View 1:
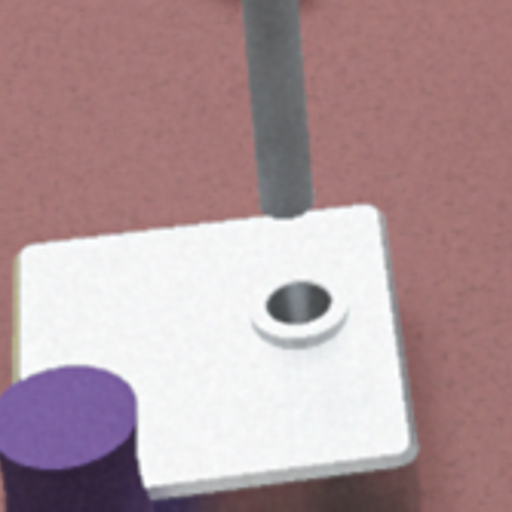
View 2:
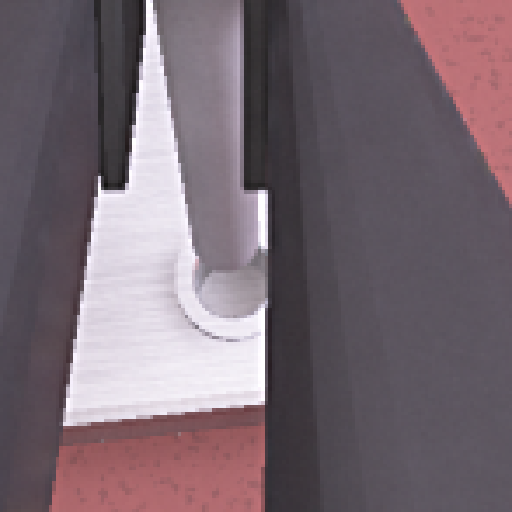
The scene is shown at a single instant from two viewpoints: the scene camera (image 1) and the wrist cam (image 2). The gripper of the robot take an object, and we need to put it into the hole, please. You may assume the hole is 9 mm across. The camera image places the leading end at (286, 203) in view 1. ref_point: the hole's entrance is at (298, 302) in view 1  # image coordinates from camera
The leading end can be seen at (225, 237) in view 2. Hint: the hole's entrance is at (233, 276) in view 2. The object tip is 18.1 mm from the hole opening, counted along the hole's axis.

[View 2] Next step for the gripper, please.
It's lined up and straight, so guide it straight in.

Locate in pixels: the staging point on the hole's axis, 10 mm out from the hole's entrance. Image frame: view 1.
(294, 246)

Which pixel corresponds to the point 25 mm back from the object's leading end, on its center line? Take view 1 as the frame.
(274, 55)

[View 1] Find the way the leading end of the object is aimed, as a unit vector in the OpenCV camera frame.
[-0.01, 0.87, 0.49]

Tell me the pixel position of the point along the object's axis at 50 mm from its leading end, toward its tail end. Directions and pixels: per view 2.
(212, 107)

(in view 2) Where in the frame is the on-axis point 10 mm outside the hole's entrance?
(231, 257)

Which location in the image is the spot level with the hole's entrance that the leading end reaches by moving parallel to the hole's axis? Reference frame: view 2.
(229, 272)

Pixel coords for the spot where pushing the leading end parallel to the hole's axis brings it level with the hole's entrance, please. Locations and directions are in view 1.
(295, 304)
